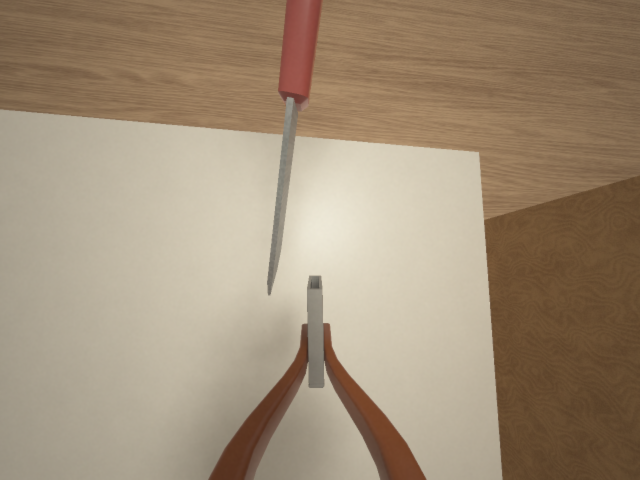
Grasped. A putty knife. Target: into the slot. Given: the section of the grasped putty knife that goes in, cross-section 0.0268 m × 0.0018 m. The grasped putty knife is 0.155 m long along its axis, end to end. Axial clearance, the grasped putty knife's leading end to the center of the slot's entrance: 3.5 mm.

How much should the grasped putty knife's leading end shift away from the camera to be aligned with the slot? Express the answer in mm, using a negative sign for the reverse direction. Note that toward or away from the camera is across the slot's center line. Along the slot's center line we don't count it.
13
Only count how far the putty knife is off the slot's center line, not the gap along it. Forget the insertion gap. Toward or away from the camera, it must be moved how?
Away from the camera
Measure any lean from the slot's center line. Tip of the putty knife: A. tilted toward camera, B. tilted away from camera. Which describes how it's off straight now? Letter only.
B
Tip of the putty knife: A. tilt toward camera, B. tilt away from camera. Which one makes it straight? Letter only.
A
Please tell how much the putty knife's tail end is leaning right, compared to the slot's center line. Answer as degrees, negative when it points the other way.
9
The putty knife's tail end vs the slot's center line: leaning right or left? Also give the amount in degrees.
right, 9°
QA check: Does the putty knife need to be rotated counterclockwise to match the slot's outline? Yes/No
No
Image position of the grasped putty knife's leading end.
(272, 281)
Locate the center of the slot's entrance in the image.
(314, 281)
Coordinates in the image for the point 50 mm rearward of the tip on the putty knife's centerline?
(287, 157)
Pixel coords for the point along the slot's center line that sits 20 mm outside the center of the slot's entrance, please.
(314, 240)
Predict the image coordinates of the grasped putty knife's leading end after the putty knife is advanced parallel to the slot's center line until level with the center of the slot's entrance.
(273, 289)
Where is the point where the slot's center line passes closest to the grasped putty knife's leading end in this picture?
(314, 274)
